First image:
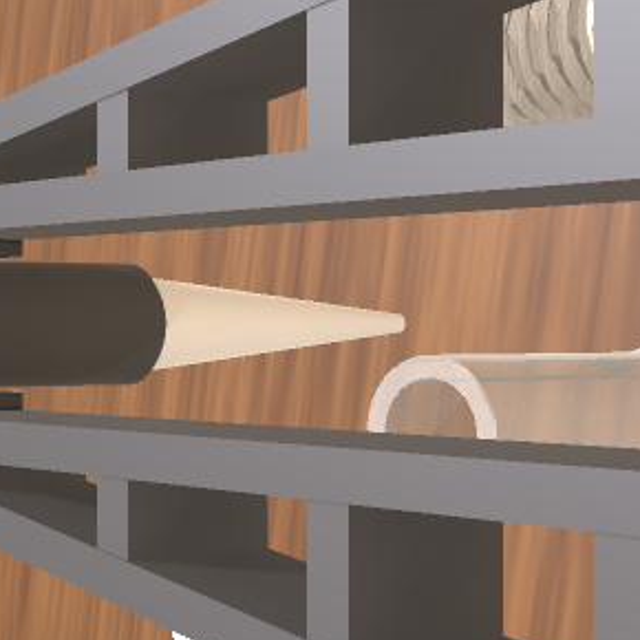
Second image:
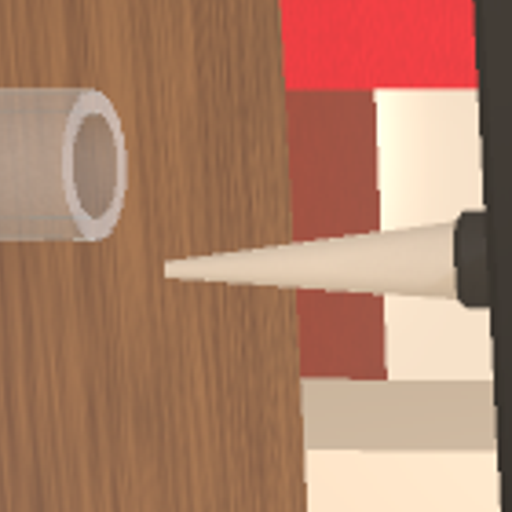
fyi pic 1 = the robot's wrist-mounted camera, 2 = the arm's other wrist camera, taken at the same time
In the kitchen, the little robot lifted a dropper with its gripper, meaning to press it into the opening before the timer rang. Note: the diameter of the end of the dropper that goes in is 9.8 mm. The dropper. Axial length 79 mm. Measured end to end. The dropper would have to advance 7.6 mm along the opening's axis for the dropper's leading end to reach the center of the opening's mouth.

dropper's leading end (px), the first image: [398, 323]
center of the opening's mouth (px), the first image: [429, 434]
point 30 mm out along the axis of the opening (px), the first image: [237, 443]
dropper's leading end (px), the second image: [166, 269]
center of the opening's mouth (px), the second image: [95, 165]
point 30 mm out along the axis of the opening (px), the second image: [343, 167]
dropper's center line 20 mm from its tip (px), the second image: [332, 264]
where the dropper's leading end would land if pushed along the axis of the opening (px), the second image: [104, 269]
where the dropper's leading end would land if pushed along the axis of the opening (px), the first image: [444, 323]

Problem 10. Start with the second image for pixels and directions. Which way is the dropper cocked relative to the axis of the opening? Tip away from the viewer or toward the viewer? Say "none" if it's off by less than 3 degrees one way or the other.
toward

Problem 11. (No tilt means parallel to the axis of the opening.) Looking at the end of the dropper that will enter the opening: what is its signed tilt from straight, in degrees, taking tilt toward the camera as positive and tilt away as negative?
5.5°

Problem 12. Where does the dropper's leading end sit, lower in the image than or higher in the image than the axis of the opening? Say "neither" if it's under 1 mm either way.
lower

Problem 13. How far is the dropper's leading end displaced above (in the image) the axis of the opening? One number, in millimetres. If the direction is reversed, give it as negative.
-12.6

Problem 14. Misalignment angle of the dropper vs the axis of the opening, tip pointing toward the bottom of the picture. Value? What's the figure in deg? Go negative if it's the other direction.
2.1

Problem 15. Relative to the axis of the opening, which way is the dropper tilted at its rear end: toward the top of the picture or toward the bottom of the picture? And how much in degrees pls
2.1 degrees up

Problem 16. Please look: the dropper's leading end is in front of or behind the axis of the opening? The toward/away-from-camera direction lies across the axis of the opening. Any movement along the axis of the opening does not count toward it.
behind

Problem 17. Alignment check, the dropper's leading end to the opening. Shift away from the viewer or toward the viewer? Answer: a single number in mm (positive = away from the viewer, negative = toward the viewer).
-2.3

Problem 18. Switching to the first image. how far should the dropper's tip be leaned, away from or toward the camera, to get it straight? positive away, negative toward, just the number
+5.9°

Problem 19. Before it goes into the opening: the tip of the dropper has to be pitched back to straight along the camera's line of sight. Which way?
Away from the lens
